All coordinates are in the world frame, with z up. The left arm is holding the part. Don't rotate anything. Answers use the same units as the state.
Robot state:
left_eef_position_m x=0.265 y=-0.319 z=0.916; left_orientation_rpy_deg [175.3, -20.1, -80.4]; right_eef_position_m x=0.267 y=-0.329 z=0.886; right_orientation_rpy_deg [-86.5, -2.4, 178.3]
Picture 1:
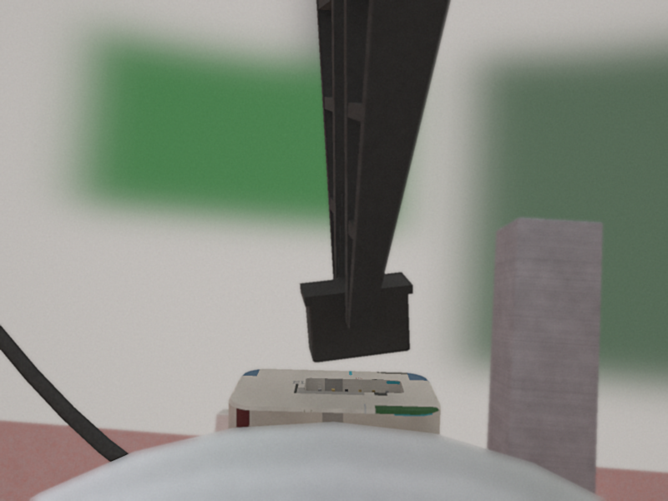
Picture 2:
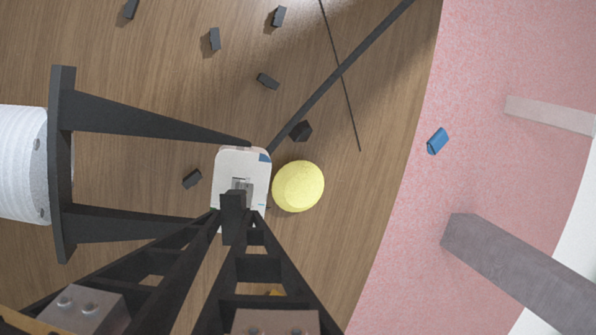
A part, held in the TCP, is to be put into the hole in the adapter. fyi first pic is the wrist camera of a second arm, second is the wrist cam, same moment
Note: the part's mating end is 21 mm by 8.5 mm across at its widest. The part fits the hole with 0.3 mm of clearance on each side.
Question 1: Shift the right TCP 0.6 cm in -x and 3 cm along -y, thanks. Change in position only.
x=-0.006 y=-0.030 z=0.000
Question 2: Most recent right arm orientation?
[-86.5, -2.4, 178.3]
